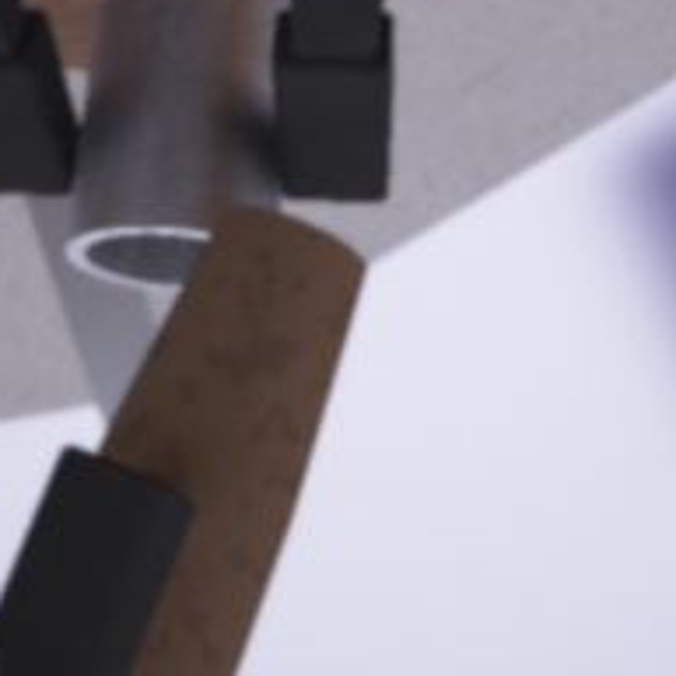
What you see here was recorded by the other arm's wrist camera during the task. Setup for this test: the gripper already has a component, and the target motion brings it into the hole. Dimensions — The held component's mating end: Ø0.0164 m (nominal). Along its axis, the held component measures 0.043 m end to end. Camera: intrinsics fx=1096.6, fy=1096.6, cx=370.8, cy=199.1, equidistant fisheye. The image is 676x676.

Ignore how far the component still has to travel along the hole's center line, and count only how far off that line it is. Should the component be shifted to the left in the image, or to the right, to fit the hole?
It should be shifted to the left.
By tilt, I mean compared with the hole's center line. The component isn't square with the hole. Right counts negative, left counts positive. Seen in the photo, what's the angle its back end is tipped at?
18.9°
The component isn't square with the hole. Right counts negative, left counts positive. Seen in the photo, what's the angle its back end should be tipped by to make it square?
-18.9°
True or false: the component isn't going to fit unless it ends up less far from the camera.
False
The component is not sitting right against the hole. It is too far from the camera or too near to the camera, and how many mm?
Too near to the camera, by 15.4 mm.
